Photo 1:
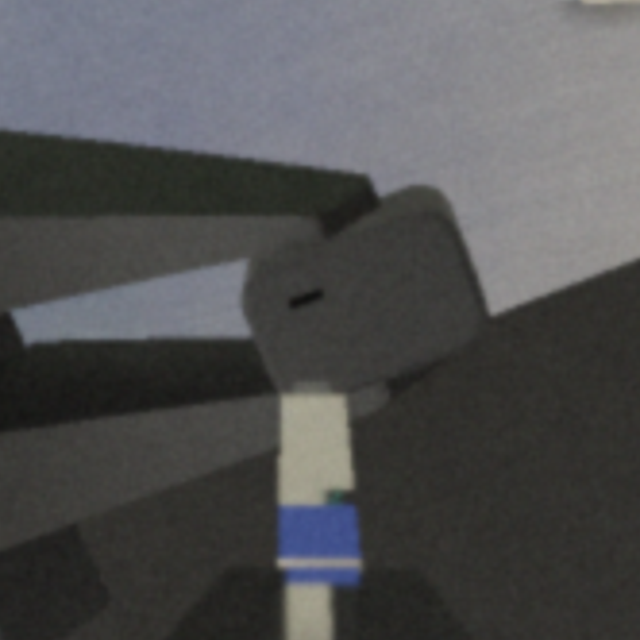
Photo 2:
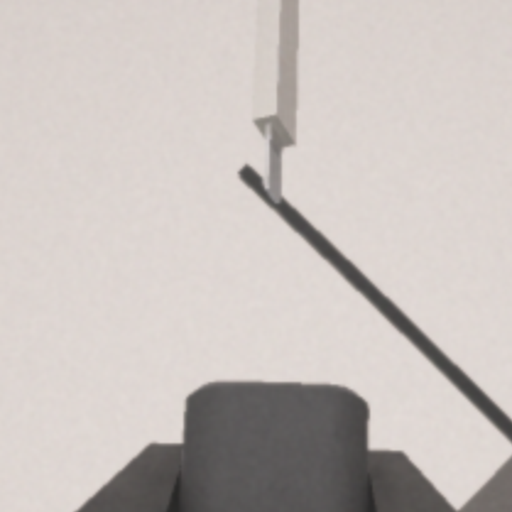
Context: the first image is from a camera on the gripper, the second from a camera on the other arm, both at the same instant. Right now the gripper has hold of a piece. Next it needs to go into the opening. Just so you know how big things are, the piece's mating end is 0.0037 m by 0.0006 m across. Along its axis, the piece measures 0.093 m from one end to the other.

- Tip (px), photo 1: (312, 384)
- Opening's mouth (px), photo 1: (306, 299)
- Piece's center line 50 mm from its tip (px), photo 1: (318, 566)
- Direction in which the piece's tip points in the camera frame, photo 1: [-0.04, -0.41, 0.91]
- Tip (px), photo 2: (272, 196)
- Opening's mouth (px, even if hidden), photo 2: (238, 406)
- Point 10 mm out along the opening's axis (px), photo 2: (242, 318)
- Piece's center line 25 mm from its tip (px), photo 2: (277, 30)
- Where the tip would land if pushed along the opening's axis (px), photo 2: (263, 407)
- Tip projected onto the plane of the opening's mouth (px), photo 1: (315, 318)

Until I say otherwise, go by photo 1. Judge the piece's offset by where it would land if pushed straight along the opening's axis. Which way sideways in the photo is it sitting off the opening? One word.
right

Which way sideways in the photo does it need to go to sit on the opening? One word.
left

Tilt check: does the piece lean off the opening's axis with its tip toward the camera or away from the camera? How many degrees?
Away, 1.4°

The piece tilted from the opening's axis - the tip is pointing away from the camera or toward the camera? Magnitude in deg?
Away, 1.4°

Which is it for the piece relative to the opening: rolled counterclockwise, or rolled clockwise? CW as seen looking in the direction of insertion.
Clockwise

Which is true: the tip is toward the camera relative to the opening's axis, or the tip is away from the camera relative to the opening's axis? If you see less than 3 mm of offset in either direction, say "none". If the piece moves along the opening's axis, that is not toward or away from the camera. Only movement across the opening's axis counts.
none
